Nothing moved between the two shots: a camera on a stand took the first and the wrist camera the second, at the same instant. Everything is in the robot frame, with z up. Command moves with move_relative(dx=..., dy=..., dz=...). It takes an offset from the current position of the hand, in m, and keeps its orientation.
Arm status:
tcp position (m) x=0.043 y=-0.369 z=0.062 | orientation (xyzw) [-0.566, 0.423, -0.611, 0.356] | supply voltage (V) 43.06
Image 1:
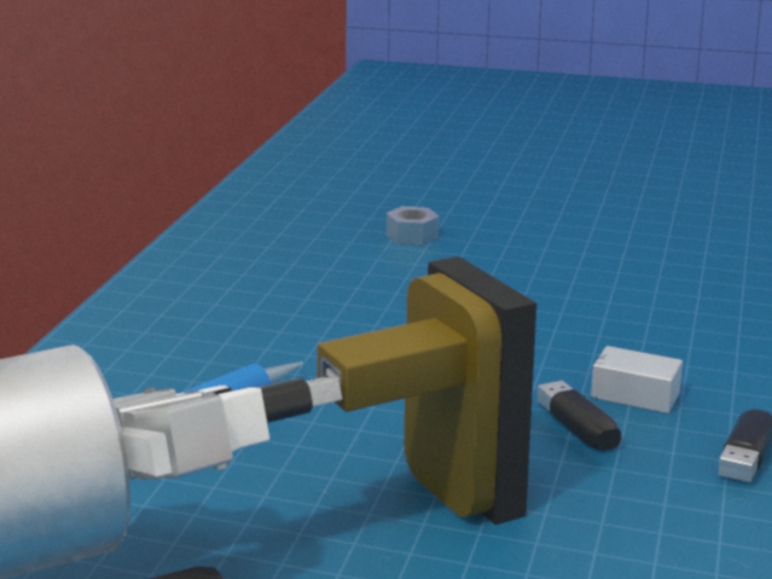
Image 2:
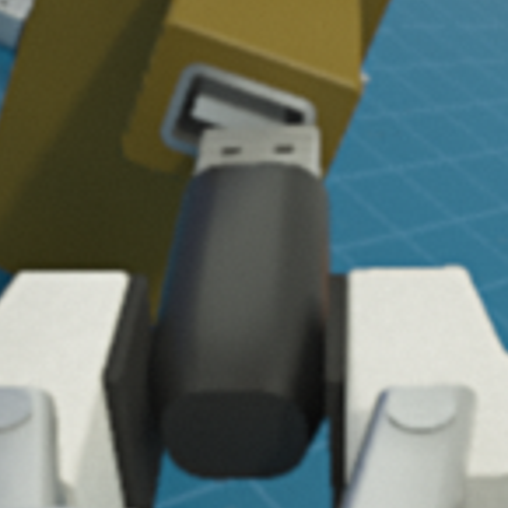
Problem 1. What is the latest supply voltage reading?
43.06 V
